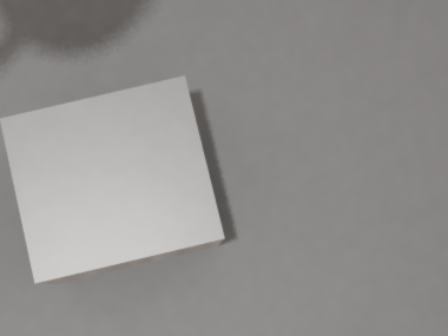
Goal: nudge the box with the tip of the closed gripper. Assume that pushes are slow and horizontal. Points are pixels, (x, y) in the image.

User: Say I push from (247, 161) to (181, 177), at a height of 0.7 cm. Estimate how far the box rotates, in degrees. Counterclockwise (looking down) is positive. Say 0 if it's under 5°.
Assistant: 0
